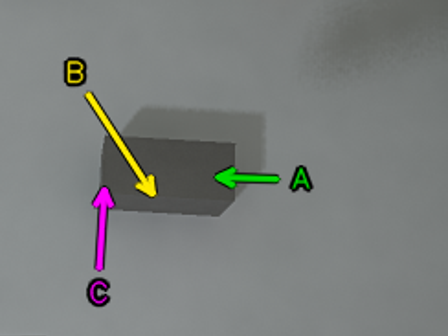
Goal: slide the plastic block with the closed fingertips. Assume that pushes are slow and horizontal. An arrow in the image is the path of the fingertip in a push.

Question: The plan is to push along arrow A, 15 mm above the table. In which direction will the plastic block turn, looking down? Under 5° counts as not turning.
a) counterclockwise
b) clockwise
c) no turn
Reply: c
